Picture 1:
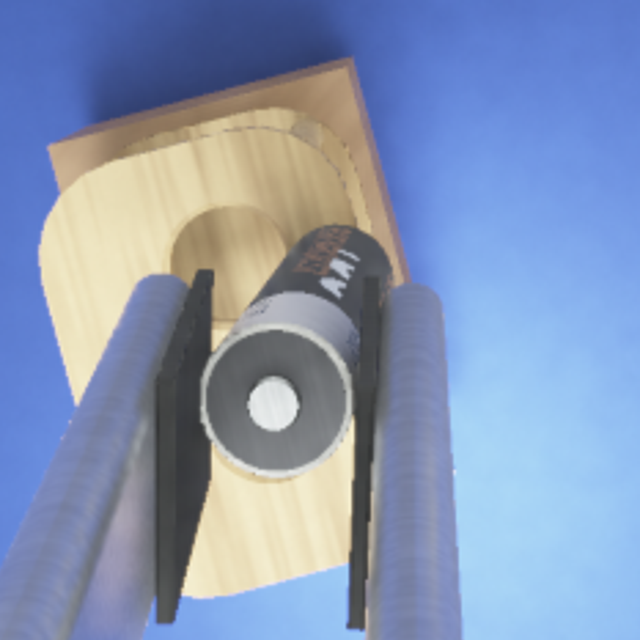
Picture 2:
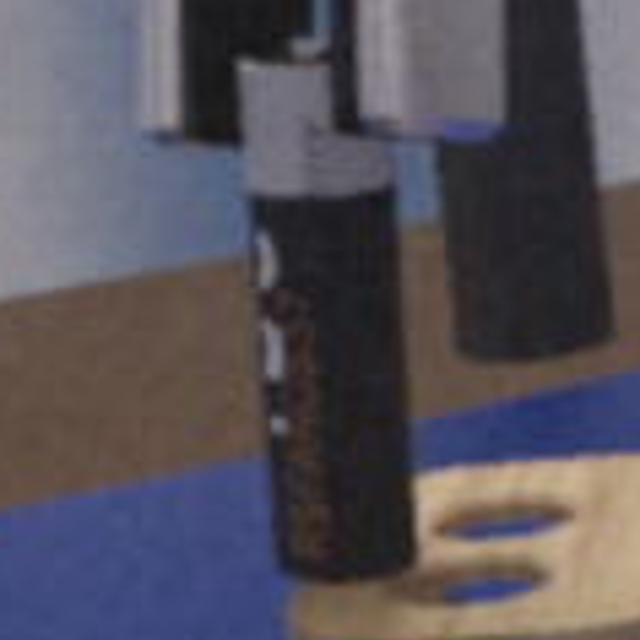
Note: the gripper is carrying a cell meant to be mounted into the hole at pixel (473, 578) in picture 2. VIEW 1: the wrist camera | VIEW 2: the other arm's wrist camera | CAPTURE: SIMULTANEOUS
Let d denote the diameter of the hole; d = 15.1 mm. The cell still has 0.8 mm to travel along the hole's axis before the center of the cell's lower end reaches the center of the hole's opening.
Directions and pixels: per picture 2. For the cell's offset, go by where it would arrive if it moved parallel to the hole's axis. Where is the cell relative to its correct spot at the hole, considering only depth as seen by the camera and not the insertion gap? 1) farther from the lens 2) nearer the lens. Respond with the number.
1
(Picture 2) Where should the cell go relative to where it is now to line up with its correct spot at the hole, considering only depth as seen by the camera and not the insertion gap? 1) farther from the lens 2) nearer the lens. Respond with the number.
2
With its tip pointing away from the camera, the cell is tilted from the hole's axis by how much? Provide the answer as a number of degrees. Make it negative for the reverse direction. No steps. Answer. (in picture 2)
2.2
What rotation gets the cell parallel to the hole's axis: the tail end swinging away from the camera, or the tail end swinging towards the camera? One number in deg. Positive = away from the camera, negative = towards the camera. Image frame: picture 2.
2.2
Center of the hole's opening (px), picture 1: (227,266)
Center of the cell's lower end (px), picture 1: (338,279)
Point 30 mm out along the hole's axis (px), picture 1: (192,328)
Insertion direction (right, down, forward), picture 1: [-0.02, -0.03, 1.00]
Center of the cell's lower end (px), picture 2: (347,562)
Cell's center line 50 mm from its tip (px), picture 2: (313,56)
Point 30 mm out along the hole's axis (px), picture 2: (436,271)
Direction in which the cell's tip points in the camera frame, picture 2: [0.05, 0.99, 0.12]
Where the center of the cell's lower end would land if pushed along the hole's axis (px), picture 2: (348,570)
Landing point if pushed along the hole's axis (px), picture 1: (338,278)
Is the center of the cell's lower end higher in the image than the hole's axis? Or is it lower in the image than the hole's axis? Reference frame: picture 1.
Lower
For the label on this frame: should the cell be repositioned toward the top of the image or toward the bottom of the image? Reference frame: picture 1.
Top
